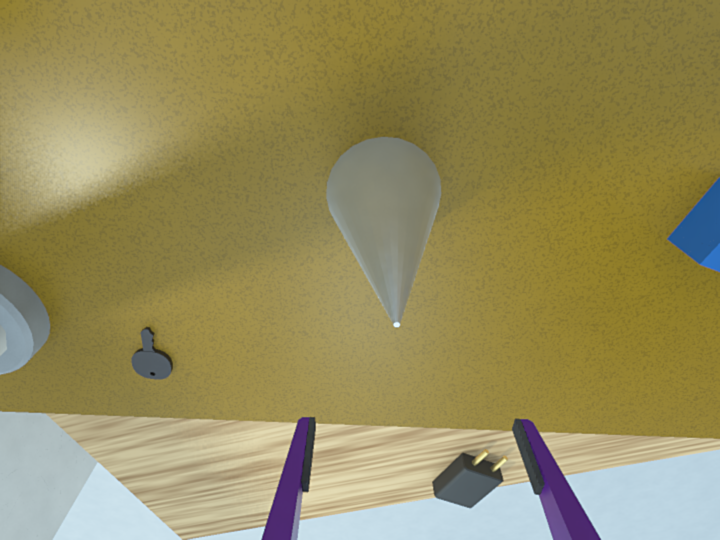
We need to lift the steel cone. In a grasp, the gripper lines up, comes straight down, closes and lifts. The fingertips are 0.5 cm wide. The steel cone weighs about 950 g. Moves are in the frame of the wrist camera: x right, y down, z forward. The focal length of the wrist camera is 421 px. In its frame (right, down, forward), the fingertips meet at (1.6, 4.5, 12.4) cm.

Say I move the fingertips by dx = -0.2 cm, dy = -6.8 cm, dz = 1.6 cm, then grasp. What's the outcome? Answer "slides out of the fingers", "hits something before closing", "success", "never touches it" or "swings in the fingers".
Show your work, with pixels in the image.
Open fingertips: (313, 199) and (487, 200)
Their height above the table: 8.9 cm
Way in: clear.
Between the pads: nothing. They close 2.5 cm to the side of it.
Answer: never touches it
